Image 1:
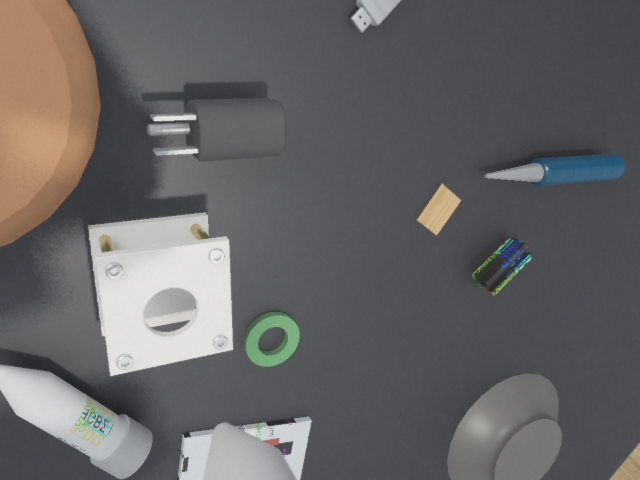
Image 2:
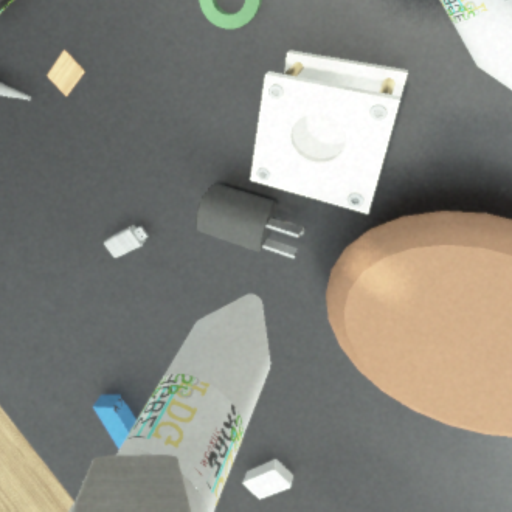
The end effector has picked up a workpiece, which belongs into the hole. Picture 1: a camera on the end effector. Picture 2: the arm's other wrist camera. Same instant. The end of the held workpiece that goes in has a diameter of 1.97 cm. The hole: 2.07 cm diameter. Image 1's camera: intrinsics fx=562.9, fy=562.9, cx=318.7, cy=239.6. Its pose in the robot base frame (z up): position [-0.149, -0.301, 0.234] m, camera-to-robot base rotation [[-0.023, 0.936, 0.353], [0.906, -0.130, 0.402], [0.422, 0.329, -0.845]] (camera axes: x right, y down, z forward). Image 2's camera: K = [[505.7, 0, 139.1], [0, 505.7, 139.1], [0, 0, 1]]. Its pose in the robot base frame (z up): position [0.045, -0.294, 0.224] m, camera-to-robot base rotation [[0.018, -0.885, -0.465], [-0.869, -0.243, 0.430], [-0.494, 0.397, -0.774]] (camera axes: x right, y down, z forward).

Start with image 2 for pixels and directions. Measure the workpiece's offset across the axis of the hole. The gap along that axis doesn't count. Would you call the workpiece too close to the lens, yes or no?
No
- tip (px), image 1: (222, 431)
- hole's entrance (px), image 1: (172, 313)
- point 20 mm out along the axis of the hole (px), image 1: (183, 338)
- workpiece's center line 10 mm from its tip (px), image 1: (234, 457)
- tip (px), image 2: (253, 301)
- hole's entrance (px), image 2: (316, 139)
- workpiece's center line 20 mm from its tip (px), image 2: (226, 356)
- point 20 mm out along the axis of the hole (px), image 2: (304, 161)
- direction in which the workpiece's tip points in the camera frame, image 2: [0.49, -0.40, 0.77]
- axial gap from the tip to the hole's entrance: 85 mm
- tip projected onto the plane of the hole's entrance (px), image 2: (321, 163)
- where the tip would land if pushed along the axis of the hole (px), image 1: (159, 291)
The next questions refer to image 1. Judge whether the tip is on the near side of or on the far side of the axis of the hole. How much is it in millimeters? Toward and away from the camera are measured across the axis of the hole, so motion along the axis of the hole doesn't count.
near side, 11 mm
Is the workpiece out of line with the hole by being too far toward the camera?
Yes
